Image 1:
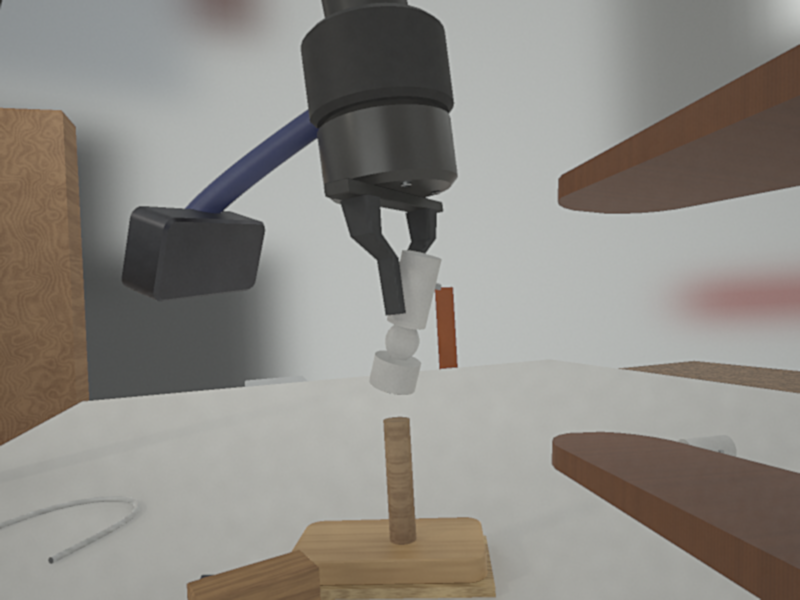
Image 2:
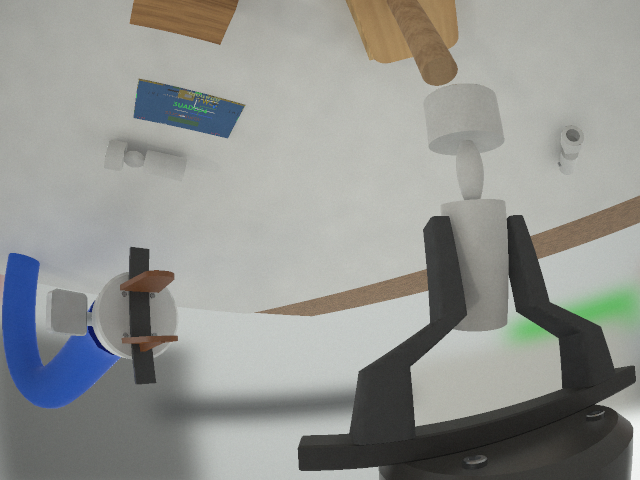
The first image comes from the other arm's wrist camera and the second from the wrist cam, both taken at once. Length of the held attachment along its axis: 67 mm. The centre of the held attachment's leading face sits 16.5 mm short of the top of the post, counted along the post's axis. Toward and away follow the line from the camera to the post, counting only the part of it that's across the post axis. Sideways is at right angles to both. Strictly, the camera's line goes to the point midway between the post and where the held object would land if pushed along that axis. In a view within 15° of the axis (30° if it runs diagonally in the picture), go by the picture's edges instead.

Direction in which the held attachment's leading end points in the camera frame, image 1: [-0.22, 0.96, 0.17]
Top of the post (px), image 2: (440, 72)
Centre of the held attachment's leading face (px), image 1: (391, 385)
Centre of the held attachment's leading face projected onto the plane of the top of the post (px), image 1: (393, 418)
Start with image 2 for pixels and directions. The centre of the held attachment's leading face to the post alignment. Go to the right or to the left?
Left
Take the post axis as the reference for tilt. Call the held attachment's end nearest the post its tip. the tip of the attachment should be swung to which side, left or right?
left
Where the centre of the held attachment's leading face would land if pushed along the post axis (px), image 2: (444, 68)
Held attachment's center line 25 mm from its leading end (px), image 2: (470, 177)
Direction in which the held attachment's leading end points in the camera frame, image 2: [-0.03, -1.00, 0.04]
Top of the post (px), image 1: (396, 419)
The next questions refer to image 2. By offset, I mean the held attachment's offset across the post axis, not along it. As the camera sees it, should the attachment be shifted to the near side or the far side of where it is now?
the far side
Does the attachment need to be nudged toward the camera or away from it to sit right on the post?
Away from it
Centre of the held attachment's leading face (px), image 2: (459, 100)
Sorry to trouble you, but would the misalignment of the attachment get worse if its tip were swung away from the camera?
No
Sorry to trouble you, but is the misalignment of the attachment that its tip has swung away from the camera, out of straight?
No
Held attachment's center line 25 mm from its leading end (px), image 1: (402, 338)
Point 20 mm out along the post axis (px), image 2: (458, 113)
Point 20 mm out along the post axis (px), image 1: (394, 379)
